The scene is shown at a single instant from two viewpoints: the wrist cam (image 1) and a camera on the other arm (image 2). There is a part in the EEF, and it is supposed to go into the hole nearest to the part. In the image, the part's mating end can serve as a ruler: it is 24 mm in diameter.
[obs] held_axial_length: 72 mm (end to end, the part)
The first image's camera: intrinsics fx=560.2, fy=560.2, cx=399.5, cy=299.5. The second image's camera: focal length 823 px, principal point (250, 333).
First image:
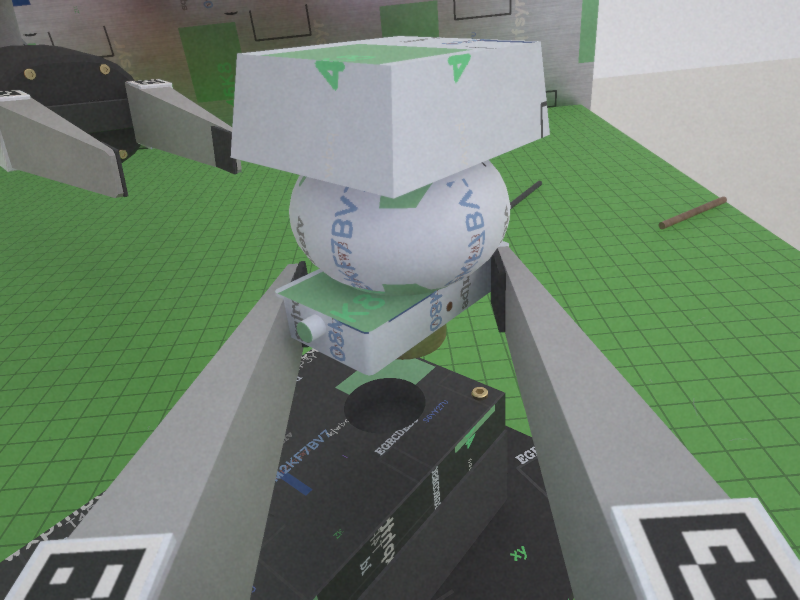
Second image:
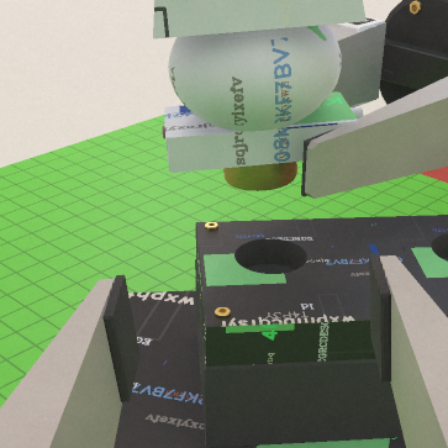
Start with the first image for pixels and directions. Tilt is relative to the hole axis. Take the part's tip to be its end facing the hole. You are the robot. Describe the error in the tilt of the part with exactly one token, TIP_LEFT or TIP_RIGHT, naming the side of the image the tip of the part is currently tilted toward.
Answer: TIP_LEFT
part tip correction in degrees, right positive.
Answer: 4.3
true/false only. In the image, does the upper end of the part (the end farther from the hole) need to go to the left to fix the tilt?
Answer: true
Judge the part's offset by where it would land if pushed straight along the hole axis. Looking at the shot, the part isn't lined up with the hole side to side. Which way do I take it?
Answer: Left
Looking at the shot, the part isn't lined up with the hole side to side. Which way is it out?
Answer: Right
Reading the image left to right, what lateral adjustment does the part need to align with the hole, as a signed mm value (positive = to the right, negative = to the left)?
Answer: -7 mm
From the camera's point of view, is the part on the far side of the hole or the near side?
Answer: The near side
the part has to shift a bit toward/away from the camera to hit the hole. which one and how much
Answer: away, 3 mm
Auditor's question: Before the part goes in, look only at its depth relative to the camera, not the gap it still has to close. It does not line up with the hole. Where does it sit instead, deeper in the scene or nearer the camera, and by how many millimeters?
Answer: Nearer the camera, 3 mm
